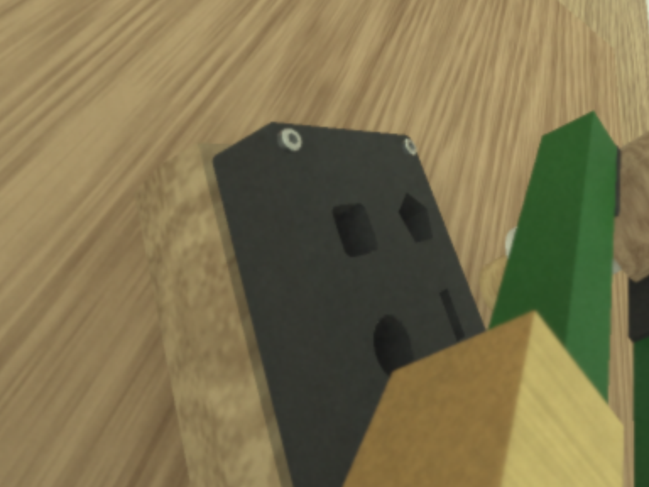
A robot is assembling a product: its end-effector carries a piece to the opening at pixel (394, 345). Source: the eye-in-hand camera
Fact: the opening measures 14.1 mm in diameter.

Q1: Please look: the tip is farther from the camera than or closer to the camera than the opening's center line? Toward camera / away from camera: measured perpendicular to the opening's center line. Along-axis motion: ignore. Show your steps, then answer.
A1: Tip at [492, 291], opening at [394, 345]
Gap along the axis ≈ 21.8 mm
Pushed straight in, it lands at [421, 332]
Its miss has a component of 29.9 px farther from the camera
Scale that way ≈ 2.51 px/mm
Offset = 29.9 / 2.51 = 11.9 mm
Final answer: Farther
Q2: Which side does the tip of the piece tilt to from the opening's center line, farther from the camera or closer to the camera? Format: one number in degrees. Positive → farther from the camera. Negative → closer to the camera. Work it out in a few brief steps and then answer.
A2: Tip at [492, 291]
30 mm back along its center line: [591, 233]
If it were straight, that would be at [591, 233]
The difference has a component of 0.0 px farther from the camera
At about 0.99 px/mm, that's 0.0 / 0.99 = 0.0 mm
Its back end leans asin(0.0 / 30) = 0° that way
Final answer: 0
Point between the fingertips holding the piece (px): [624, 206]
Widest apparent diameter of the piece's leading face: 51 px
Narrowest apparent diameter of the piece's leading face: 22 px
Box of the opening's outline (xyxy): [374, 315, 413, 378]
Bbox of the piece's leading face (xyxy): [478, 267, 505, 315]
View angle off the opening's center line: 56 degrees
